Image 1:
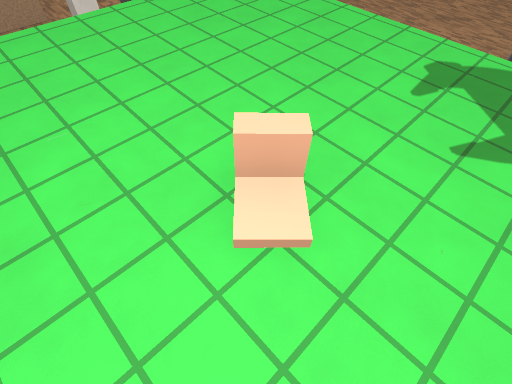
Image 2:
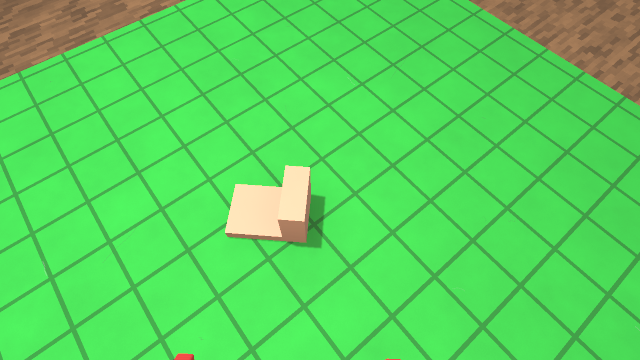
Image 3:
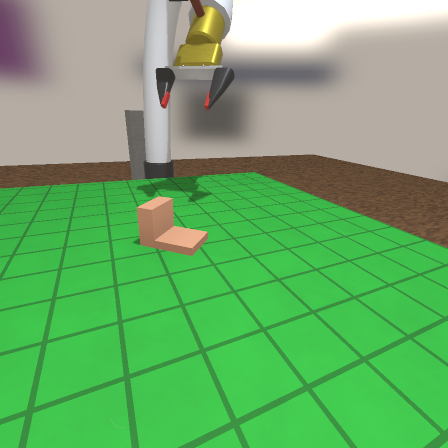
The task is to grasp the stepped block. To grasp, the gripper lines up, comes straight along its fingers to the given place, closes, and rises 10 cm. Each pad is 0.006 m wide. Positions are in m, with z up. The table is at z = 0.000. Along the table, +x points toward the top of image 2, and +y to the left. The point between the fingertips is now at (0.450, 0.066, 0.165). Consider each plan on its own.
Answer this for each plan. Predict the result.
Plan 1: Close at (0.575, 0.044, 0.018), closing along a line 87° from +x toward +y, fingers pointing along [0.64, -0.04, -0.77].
A finger hits the stepped block on the way in.
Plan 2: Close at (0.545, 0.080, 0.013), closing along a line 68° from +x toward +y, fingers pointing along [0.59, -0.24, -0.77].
A finger hits the stepped block on the way in.
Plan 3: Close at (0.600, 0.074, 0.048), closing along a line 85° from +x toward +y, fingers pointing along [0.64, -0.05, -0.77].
It's held firmly, and lifts cleanly.
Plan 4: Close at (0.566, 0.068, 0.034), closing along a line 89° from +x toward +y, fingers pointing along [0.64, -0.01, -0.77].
It's held firmly, and lifts cleanly.
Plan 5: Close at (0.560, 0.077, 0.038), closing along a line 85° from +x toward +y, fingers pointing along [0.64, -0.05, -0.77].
It's held firmly, and lifts cleanly.
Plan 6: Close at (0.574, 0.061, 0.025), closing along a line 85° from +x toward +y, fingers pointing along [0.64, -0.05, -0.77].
It's held firmly, and lifts cleanly.
